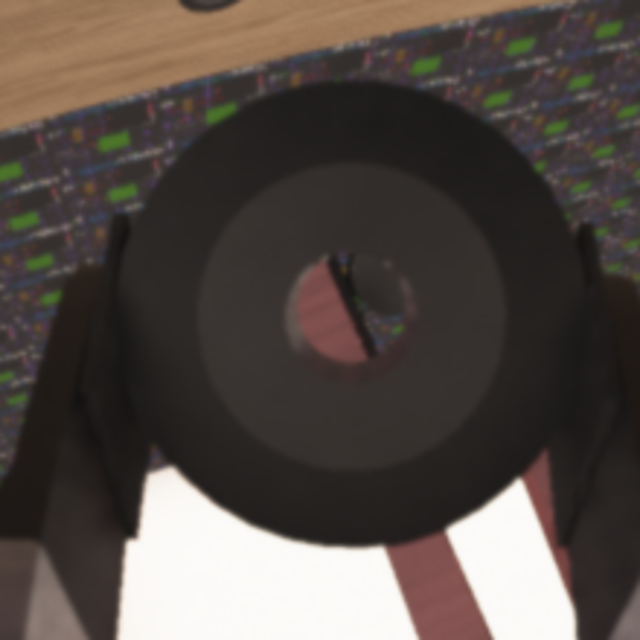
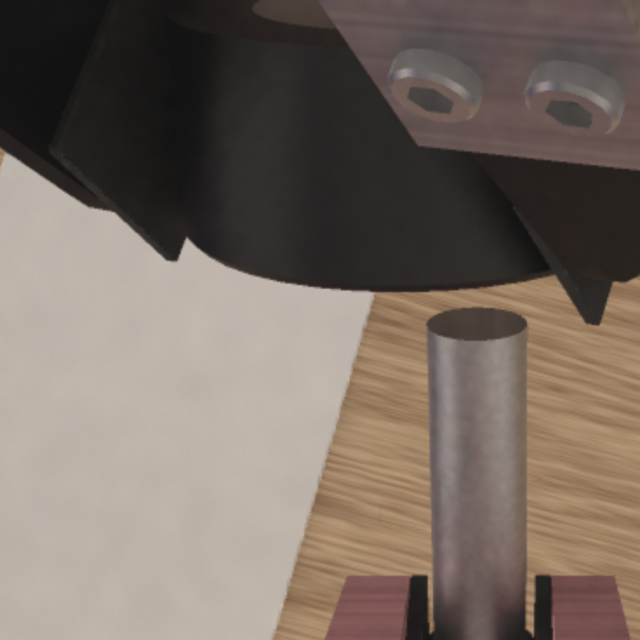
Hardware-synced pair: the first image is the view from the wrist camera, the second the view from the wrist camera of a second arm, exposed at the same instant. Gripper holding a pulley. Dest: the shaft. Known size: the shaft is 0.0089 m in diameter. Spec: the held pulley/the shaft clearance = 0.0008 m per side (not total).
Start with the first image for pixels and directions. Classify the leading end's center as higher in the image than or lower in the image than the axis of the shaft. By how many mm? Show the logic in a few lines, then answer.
Leading end at (351,307), shaft at (395,274)
Gap along the axis ≈ 9.3 mm
Pushed straight on, it lands at (351,303)
Its miss has a component of 28.9 px down in the image
Scale that way ≈ 9.56 px/mm
Offset = 28.9 / 9.56 = 3.0 mm
Final answer: 3.0 mm lower

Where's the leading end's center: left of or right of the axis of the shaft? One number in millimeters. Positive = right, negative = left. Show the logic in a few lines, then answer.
Leading end at (351,307), shaft at (395,274)
Gap along the axis ≈ 9.3 mm
Pushed straight on, it lands at (351,303)
Its miss has a component of 43.1 px left
Scale that way ≈ 9.58 px/mm
Offset = 43.1 / 9.58 = 4.5 mm
Final answer: -4.5
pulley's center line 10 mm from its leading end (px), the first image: (351,312)
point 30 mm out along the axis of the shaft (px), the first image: (409,280)
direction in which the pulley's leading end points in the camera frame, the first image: [-0.03, -0.14, 0.99]
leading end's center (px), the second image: (413,224)
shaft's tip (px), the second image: (476,323)
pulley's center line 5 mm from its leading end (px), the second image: (411,166)
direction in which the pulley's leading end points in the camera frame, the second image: [0.00, 0.91, 0.41]
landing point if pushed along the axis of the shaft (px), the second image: (415,327)

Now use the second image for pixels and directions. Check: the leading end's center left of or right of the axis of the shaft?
left

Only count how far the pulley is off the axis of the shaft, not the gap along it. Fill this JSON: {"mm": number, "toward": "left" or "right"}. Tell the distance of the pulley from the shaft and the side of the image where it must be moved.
{"mm": 5.4, "toward": "right"}
